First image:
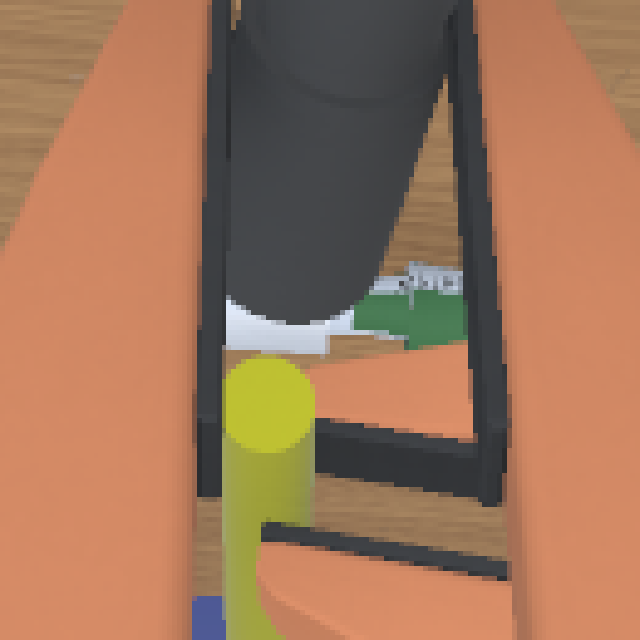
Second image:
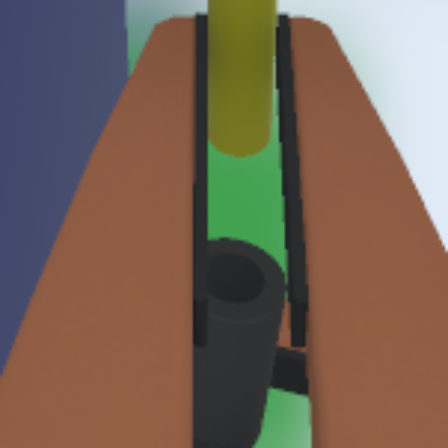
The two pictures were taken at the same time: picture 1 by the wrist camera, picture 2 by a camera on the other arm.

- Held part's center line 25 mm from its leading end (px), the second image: (206, 434)
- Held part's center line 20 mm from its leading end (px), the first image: (343, 39)
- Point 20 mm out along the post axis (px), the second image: (235, 253)
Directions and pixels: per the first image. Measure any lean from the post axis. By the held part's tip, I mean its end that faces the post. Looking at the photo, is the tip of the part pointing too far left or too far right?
It's pointing too far left.
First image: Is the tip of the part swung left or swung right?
It's swung left.
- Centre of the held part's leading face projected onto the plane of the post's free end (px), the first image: (284, 402)
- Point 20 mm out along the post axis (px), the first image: (266, 260)
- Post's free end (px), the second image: (238, 130)
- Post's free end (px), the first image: (267, 403)
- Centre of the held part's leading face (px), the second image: (232, 277)
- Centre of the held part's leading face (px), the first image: (285, 236)
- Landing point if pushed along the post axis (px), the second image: (235, 139)
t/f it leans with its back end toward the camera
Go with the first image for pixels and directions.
false
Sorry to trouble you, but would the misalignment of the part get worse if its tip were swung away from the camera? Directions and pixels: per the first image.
No
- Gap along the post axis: 22.7 mm
